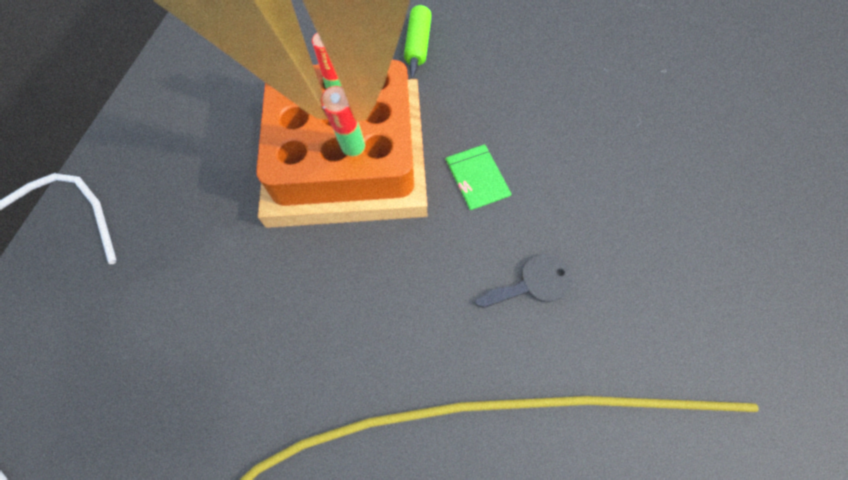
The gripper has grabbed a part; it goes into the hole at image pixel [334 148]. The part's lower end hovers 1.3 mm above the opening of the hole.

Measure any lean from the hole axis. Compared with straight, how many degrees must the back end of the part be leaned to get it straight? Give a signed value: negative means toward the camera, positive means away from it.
+14°
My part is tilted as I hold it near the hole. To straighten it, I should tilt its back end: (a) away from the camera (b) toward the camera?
a
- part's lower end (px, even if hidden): (353, 145)
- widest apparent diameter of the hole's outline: 29 px
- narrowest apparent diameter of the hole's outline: 24 px
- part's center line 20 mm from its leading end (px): (346, 126)
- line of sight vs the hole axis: 37 degrees
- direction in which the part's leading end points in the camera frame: [-0.02, 0.18, 0.98]
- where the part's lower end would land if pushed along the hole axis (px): (353, 147)
